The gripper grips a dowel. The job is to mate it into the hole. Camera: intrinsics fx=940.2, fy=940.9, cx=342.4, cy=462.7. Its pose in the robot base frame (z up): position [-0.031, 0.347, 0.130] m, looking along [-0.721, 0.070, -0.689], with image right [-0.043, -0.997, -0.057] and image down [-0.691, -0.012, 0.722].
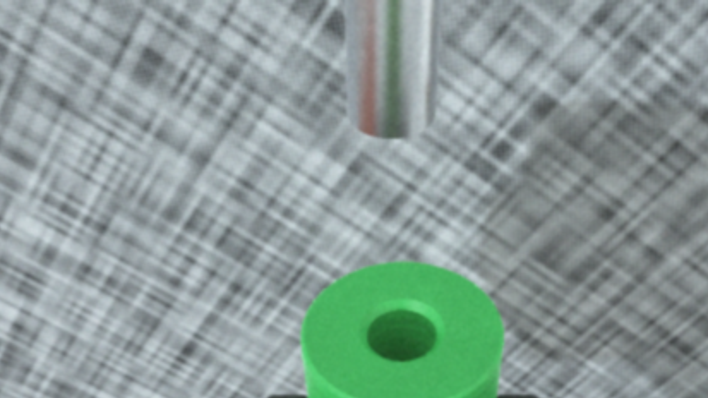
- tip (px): x=391, y=112
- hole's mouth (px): x=401, y=329
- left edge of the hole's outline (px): x=366, y=330
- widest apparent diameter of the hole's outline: 71 px
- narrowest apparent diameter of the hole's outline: 52 px
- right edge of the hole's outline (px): x=437, y=329
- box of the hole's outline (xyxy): [366, 304, 437, 356]
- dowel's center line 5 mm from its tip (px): x=392, y=57
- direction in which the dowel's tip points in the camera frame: [0.03, 0.58, 0.81]
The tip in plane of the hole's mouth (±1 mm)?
no
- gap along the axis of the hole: 28.0 mm
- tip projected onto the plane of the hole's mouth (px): x=393, y=337
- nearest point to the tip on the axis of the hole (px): x=401, y=103
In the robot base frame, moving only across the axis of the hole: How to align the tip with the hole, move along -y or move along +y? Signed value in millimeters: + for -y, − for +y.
0.9
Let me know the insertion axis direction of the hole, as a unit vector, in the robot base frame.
[-0.99, 0.00, -0.15]
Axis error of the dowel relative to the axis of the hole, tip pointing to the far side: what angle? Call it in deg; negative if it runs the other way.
0
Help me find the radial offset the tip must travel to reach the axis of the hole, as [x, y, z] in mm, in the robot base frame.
[0.2, -0.9, -1.1]
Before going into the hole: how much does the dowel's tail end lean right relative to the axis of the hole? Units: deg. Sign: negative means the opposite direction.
1
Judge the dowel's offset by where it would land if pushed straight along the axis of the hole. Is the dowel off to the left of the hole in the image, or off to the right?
It's off to the left.
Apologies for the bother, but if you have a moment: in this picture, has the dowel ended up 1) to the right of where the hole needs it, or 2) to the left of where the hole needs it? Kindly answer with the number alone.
2
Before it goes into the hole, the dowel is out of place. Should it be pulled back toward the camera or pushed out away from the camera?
Pushed out
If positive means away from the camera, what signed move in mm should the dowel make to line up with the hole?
+1.1 mm
